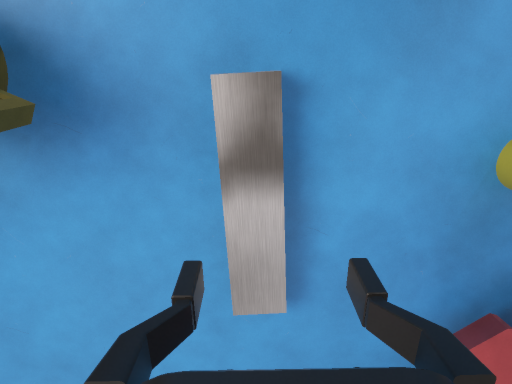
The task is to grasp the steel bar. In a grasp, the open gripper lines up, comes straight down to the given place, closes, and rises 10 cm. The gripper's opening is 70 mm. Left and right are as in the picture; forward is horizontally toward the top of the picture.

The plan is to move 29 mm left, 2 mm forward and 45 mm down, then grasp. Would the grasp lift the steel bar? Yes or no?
No

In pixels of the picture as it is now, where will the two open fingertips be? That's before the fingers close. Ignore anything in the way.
(165, 228) and (280, 226)

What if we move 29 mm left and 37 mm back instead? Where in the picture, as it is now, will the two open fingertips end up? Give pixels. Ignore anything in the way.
(151, 334) and (285, 332)

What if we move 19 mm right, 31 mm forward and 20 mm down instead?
(241, 201) and (378, 199)

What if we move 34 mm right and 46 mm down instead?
(269, 230) and (382, 229)

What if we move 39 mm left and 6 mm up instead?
(118, 284) and (268, 281)

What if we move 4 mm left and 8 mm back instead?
(195, 290) and (336, 287)

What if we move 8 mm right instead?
(220, 276) and (363, 274)

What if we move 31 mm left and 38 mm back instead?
(149, 336) and (282, 334)

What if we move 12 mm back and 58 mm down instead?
(216, 238) and (321, 236)
